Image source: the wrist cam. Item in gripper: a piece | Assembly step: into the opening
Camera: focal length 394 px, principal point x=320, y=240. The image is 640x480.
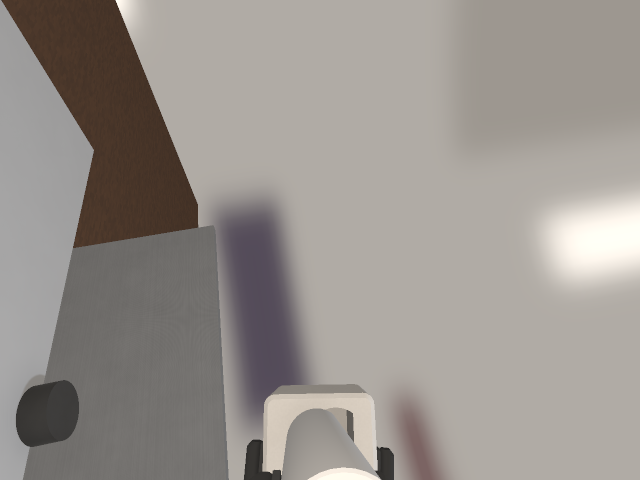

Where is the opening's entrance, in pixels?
x=336, y=440
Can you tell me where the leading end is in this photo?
x=316, y=440
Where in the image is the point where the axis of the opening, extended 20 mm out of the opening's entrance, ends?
x=338, y=453
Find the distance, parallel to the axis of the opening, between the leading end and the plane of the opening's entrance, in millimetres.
Unclear from nearly end-on: about 0 to 5 mm. A side view would help.
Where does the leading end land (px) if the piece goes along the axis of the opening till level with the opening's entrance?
x=316, y=439
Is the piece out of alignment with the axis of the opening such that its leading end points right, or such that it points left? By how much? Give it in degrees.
left, 3°
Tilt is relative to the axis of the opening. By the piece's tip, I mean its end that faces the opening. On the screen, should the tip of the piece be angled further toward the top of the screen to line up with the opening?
Yes
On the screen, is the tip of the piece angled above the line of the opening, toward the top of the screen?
No
